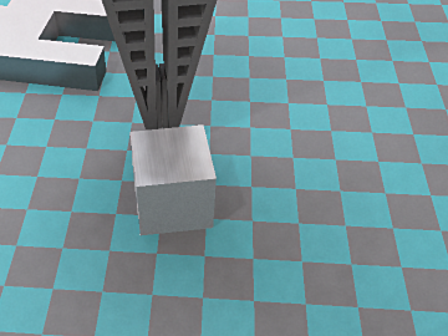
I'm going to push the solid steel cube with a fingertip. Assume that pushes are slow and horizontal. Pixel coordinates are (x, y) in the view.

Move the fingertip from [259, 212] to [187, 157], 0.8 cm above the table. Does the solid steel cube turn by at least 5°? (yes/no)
yes
